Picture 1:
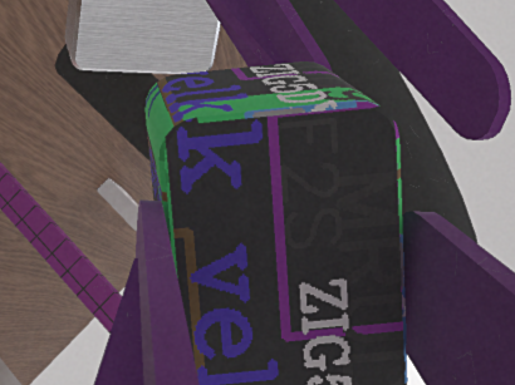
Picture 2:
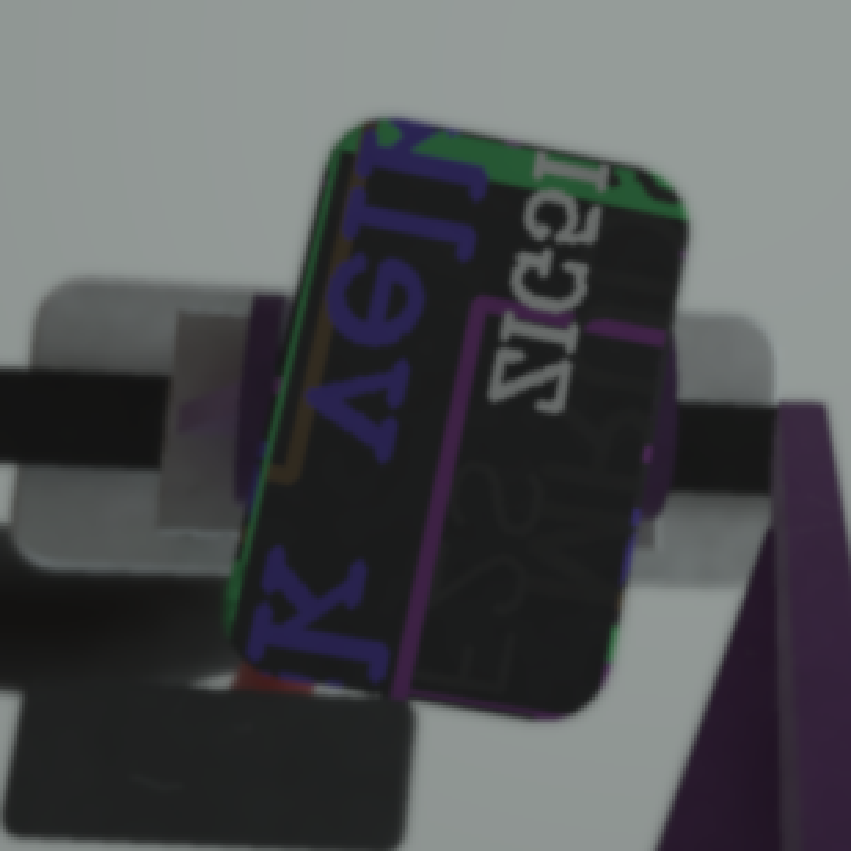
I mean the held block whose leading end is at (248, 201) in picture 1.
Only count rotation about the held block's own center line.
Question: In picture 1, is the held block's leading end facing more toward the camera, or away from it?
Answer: Away
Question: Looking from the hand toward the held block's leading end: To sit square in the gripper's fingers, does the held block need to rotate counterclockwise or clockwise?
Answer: Clockwise
